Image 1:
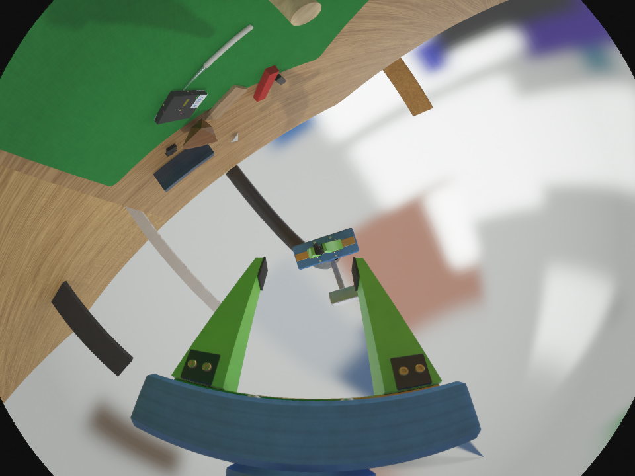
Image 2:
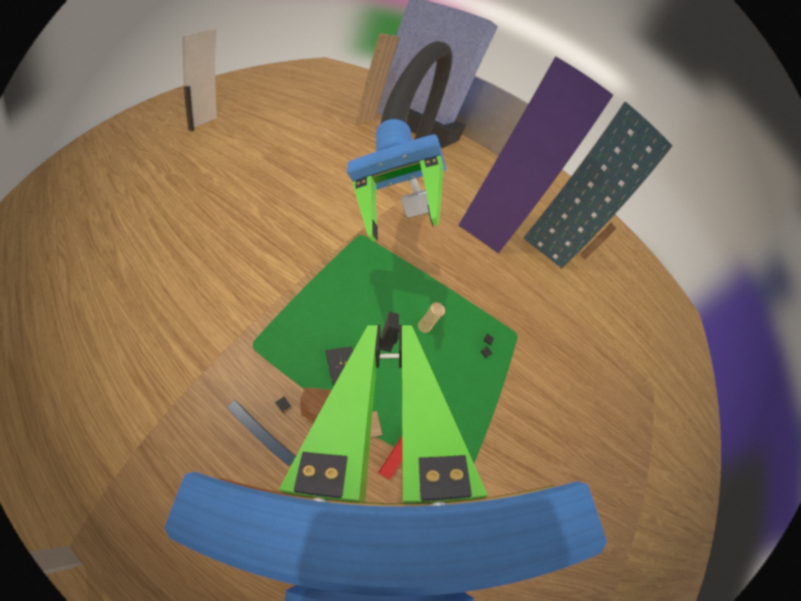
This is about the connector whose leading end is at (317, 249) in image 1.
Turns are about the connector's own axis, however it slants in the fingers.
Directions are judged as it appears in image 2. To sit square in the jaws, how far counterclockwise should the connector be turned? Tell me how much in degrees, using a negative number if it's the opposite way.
+17.8
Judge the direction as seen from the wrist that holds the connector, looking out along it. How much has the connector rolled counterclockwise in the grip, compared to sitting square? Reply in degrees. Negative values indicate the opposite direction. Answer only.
-17.8
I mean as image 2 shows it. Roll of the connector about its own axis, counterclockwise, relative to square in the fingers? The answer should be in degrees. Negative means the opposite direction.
-17.8
